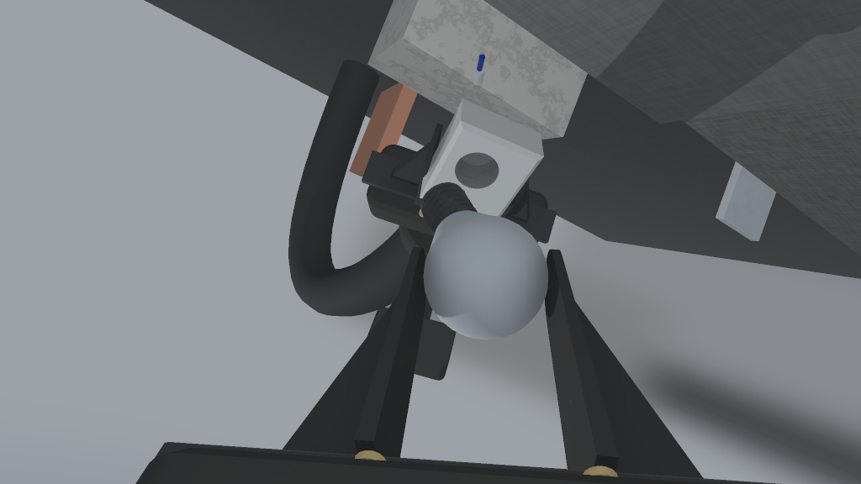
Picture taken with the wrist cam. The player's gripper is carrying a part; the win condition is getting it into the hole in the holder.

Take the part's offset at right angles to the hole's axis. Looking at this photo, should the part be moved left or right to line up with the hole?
It should be moved right.
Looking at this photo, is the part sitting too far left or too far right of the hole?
It's sitting too far left.
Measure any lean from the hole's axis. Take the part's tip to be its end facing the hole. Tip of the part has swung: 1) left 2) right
1
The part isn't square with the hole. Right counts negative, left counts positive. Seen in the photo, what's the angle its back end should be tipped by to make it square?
23°
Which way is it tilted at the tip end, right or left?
left
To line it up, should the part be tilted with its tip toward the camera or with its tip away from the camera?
Tilt it 2° with its tip toward the camera.
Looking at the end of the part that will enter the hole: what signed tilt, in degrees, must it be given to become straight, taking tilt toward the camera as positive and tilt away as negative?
2°
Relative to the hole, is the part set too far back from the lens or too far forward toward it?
Too far forward toward the lens, 9 mm.
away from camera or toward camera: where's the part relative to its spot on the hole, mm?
toward camera, 9 mm
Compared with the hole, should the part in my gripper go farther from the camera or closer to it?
It should go farther from the camera.
